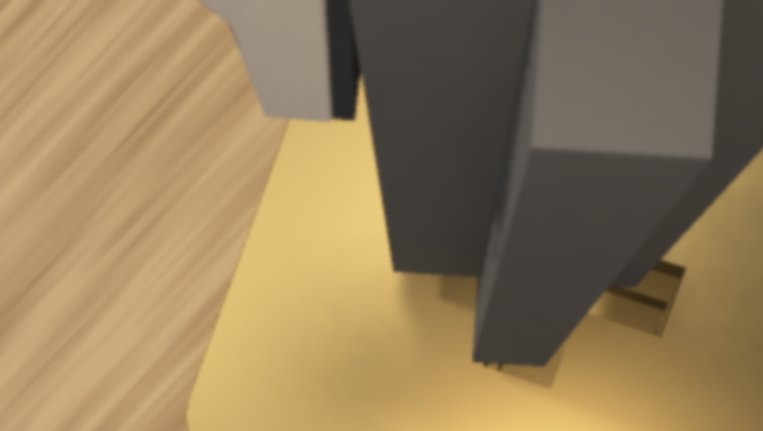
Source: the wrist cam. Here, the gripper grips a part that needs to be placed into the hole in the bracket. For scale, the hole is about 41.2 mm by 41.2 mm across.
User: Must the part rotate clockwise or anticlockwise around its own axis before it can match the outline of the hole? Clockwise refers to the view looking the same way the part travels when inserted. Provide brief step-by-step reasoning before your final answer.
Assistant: Across its tip, its midline runs from x=395, y=235 to x=637, y=251
Matched to the hole, that would run from x=402, y=201 to x=630, y=285
So it's rolled about 16° anticlockwise
Answer: clockwise
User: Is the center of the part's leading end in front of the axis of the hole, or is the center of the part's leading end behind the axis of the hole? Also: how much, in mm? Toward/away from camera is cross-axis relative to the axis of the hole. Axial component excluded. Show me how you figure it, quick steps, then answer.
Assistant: Tip at x=516, y=243, hole at x=558, y=264
Gap along the axis ≈ 4.2 mm
Pushed straight in, it lands at x=517, y=250
Its miss has a component of 16.9 px away from the viewer
Scale that way ≈ 5.75 px/mm
Offset = 16.9 / 5.75 = 2.9 mm
Answer: behind, 2.9 mm
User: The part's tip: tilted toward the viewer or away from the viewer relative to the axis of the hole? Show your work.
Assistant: If it were straight, the part would be seen about 17° from end-on
It's seen about 16° from end-on
Its top leans 17 - 16 = 1° toward the viewer, so its tip points away from the viewer
Answer: away
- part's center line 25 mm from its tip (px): x=531, y=194
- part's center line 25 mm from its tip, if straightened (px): x=510, y=190
